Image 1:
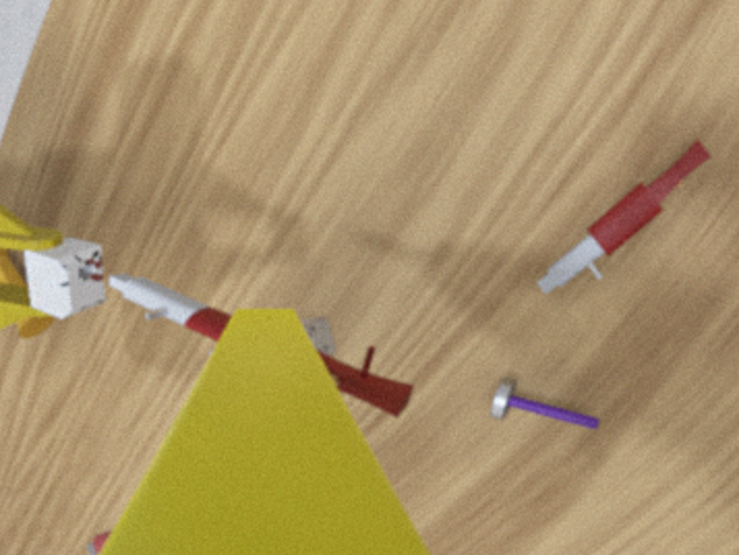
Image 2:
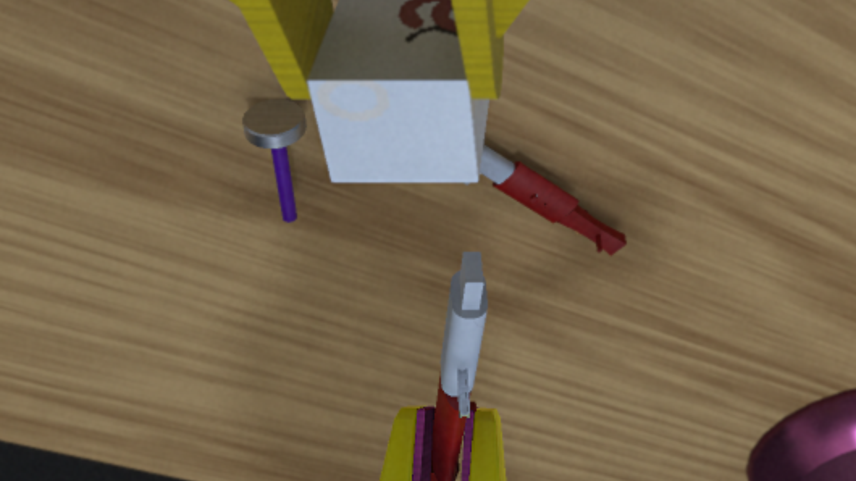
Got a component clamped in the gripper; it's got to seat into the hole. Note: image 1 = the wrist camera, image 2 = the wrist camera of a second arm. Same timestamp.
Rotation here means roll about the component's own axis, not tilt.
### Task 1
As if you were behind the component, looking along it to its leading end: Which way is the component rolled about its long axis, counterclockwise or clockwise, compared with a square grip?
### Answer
Clockwise
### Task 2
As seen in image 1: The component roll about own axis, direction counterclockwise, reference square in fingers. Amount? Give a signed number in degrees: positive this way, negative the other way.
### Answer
-9
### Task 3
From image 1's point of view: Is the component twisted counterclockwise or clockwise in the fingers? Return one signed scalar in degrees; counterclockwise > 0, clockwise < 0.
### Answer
-9
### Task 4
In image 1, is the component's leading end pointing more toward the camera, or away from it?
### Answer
Away
